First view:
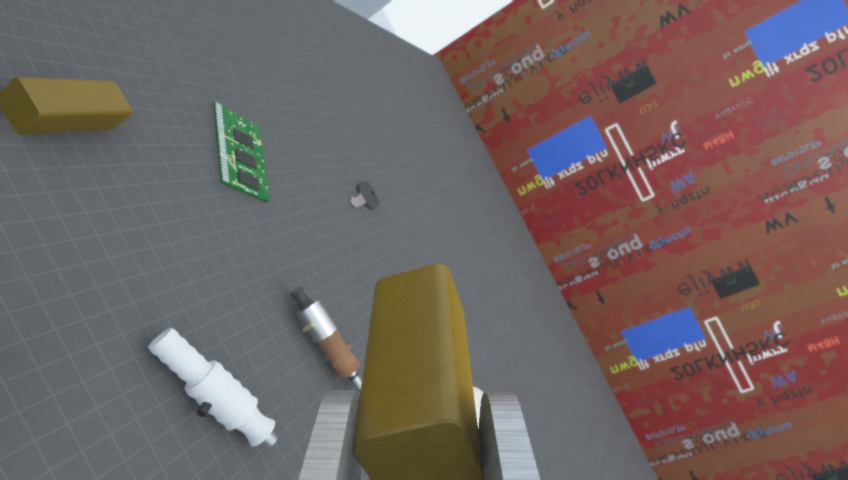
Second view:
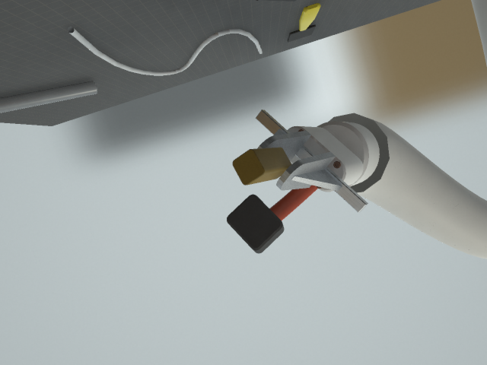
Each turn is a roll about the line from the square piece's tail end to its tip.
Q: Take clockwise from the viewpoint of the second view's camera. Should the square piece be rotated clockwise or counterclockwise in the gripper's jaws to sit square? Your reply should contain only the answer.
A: counterclockwise
